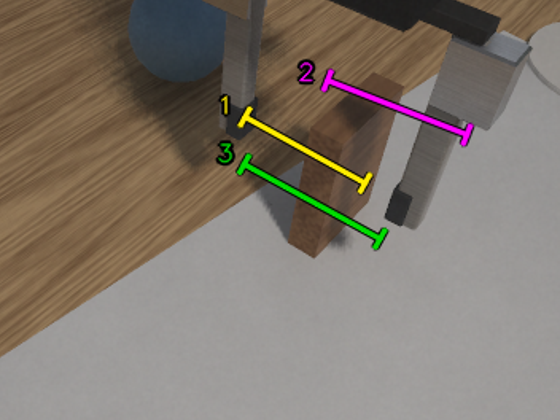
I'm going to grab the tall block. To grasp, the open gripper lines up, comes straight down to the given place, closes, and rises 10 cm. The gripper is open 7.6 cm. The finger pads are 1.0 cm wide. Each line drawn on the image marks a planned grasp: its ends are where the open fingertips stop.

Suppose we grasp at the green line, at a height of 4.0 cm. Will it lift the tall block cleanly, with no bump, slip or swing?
Yes.
